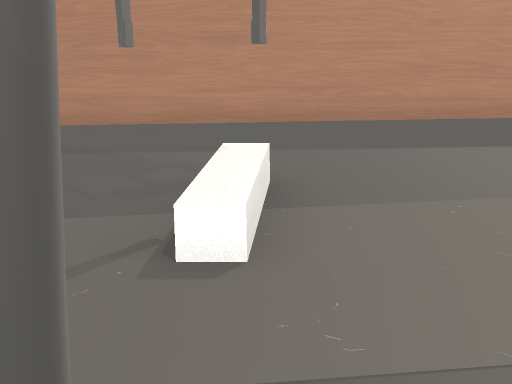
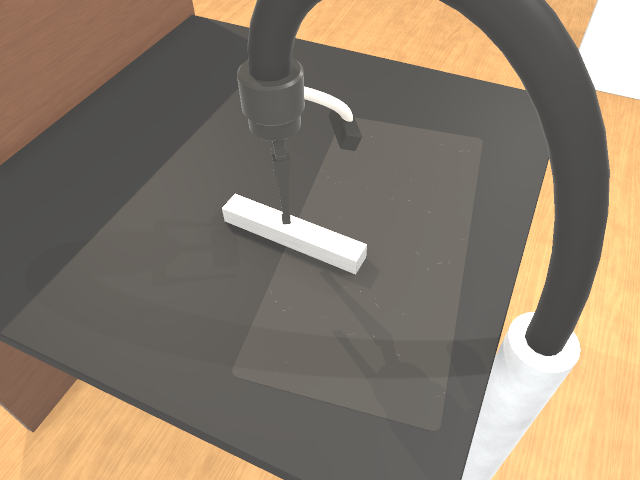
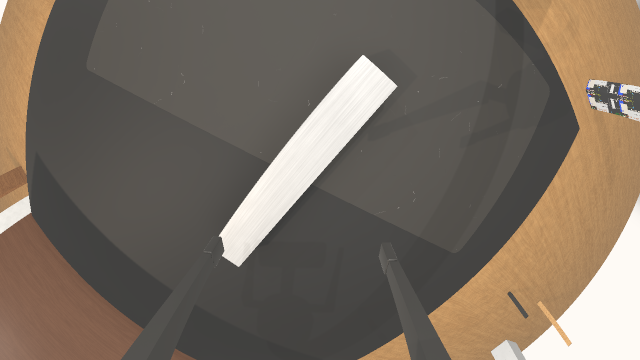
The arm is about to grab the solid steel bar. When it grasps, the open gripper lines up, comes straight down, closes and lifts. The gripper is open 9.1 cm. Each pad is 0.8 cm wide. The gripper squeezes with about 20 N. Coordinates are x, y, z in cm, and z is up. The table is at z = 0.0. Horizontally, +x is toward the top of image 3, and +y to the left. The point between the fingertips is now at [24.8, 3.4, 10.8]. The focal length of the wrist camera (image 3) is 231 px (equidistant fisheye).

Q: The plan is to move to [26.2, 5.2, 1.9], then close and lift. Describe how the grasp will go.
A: It slips out of the fingers as they lift.

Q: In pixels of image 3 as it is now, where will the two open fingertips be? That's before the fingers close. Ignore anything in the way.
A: [238, 172] and [338, 175]

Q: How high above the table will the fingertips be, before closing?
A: 1.9 cm

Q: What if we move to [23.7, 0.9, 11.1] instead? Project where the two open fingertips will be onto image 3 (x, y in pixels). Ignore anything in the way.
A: [265, 263] and [416, 263]

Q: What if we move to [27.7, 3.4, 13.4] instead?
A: [191, 223] and [401, 231]

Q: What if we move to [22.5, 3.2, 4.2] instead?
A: [257, 221] and [361, 224]

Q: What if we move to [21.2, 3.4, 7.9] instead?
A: [246, 259] and [365, 264]

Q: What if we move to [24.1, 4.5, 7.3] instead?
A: [228, 223] and [352, 228]

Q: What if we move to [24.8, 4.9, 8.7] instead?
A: [214, 223] and [349, 229]

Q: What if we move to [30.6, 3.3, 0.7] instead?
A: [258, 122] and [360, 124]

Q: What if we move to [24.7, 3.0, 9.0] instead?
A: [238, 229] and [379, 233]
